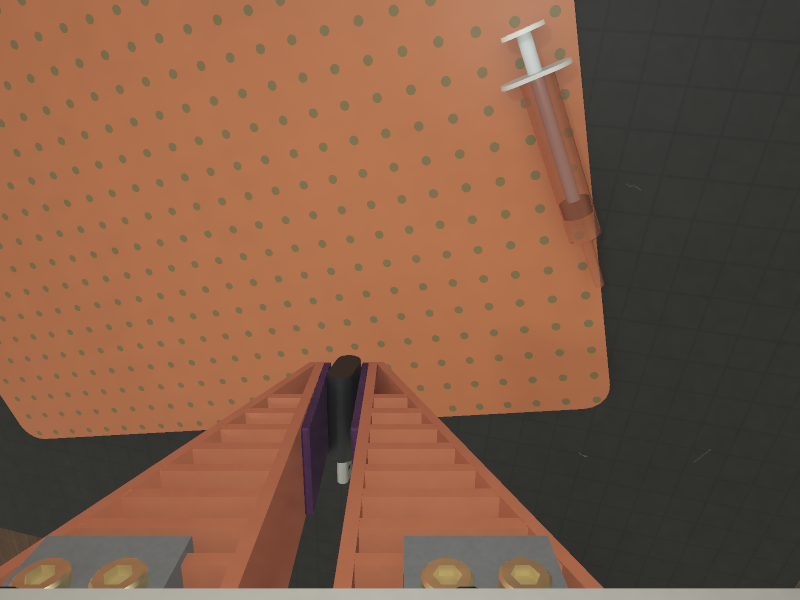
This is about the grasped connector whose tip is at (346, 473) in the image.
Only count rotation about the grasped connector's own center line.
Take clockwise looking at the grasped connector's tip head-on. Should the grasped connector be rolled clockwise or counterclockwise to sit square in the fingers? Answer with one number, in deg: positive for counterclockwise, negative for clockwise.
-12
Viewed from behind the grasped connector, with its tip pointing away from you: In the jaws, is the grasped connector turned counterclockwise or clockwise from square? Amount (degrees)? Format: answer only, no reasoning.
12° clockwise
